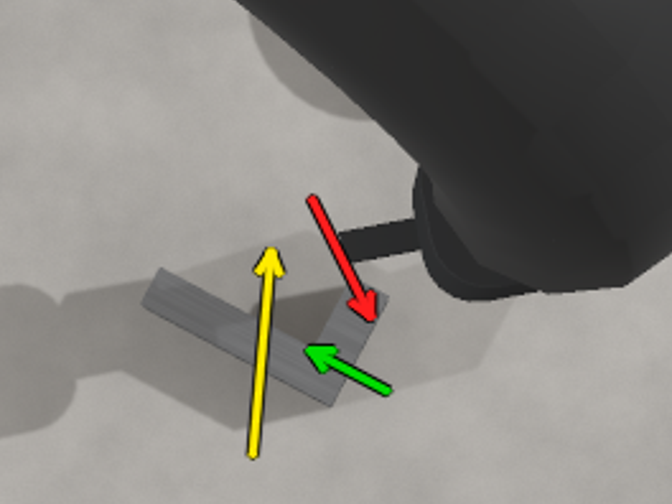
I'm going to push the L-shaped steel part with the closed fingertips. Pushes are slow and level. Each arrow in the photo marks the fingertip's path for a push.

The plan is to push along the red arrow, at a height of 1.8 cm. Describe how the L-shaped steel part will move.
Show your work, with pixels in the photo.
The push goes from [312, 199] to [370, 316].
In the photo, it goes mostly down.
The center of mass is at [275, 335].
The push's line passes right of the center of mass.
Pushing down, right of the center of mass, turns it clockwise.
Answer: It slides, and turns clockwise by about 25° (seen from above).
